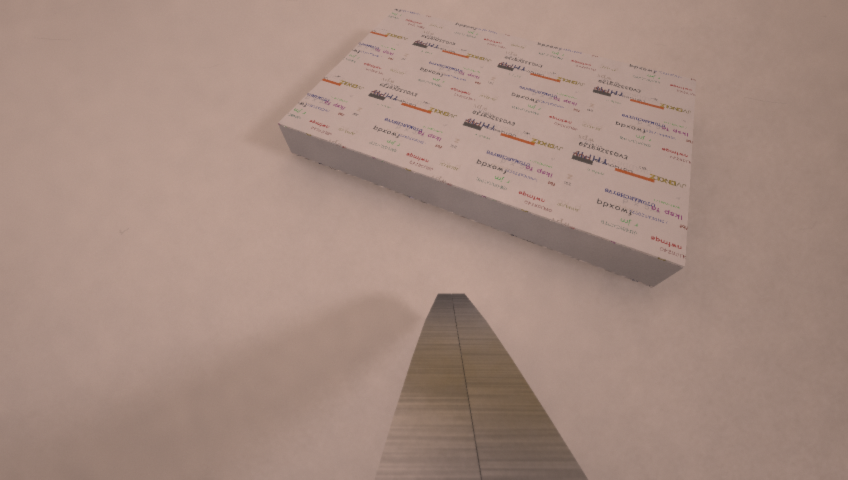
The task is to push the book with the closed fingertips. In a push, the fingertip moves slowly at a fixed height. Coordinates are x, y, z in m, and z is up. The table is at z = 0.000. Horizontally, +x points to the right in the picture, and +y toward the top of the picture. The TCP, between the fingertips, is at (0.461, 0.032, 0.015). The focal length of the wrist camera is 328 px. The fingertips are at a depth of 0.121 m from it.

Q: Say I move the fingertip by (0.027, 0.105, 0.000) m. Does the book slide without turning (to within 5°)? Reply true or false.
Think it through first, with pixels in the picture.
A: The push goes from (450, 305) to (492, 115).
In the picture, it goes mostly up.
The center of mass is at (494, 116). Projected to the push's height, it's at (496, 108).
The push's line passes through the center of mass.
Pushing up, through the center of mass, slides it with almost no turn.
Answer: true

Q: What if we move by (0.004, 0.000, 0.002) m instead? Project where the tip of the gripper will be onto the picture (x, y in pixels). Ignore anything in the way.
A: (460, 304)
